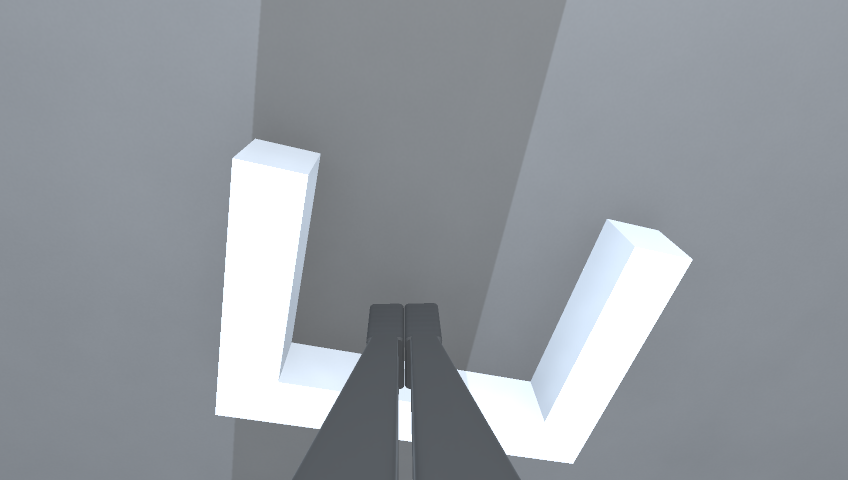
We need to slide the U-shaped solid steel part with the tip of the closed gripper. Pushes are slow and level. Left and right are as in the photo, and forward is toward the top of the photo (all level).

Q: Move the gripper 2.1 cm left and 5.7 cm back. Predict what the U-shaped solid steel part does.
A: It slides, and turns counterclockwise by about 15° (seen from above).

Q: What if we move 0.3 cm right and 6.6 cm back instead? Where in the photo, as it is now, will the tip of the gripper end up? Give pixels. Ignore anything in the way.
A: (415, 474)
